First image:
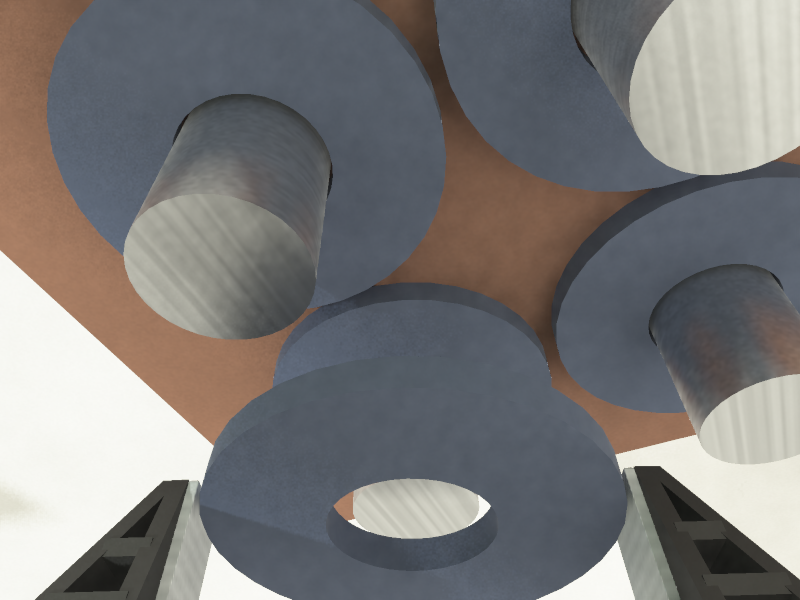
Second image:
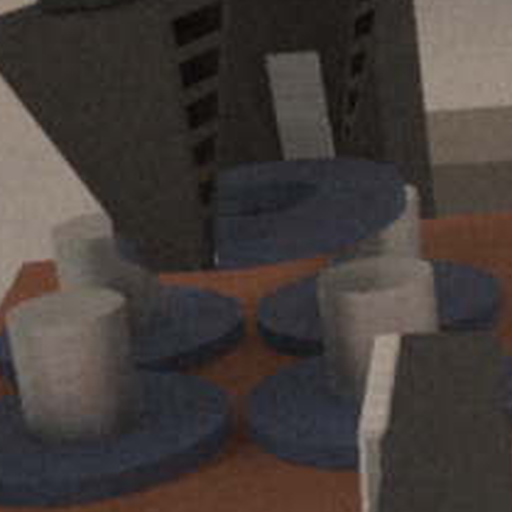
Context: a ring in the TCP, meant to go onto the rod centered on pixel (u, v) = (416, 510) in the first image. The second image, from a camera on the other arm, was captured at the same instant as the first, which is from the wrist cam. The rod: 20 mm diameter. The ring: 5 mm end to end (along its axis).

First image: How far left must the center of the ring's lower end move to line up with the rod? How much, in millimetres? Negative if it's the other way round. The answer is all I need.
-0.5
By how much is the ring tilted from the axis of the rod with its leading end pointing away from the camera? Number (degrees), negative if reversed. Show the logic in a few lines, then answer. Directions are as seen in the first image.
Leading end at (411, 495)
10 mm back along its center line: (412, 572)
If it were straight, that would be at (414, 573)
The difference has a component of 1.2 px towards the camera
At about 3.98 px/mm, that's 1.2 / 3.98 = 0.3 mm
Its tail end leans asin(0.3 / 10) = 2° that way, so its leading end points away from the camera
Answer: 2
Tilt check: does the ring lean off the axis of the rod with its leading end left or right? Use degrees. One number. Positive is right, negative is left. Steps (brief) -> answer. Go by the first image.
Leading end at (411, 495)
10 mm back along its center line: (412, 572)
If it were straight, that would be at (414, 573)
The difference has a component of 2.1 px left
At about 8.69 px/mm, that's 2.1 / 8.69 = 0.2 mm
Its tail end leans asin(0.2 / 10) = 1° that way, so its leading end points right
Answer: 1
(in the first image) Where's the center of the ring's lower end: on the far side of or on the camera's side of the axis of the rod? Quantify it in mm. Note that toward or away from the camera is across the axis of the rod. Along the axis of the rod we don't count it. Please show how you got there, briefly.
The first image: leading end at (411, 495), rod at (416, 510)
The second image: leading end at (262, 224), rod at (374, 273)
Let g be the gap along the axis, d the offset away from the first image's camera, and s the offset to the right in the first image
s ≈ -0.5 mm
In the first image it looks -1.8 mm out along the axis: 0.87 g + 0.5 d = -1.8
In the second image it looks -18.3 mm across the axis (right is positive): 0.93 d + 0.38 s = -18.3
Solving: g = 9.1 mm, d = -19.5 mm
Answer: camera's side, 19.5 mm
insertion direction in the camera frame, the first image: [-0.02, -0.67, 0.74]
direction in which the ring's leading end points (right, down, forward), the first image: [0.01, -0.65, 0.76]
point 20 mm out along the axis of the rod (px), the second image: (361, 161)
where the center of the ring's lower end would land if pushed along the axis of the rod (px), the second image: (269, 273)
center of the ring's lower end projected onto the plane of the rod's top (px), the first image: (409, 436)
